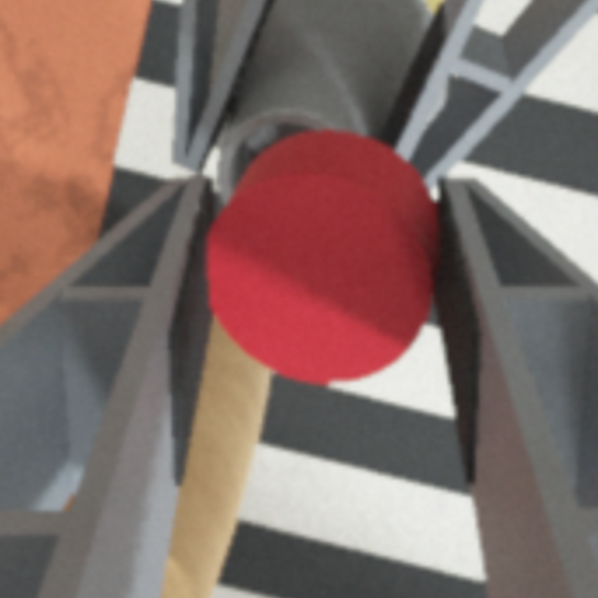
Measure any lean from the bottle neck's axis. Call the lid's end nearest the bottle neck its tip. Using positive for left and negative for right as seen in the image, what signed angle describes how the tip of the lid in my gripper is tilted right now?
-6°

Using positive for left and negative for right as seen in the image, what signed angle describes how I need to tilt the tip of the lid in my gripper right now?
6°

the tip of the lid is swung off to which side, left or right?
right

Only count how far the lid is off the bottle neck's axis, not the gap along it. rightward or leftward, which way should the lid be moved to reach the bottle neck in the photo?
leftward

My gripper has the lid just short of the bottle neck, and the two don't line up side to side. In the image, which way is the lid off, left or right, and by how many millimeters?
Right, 6.7 mm
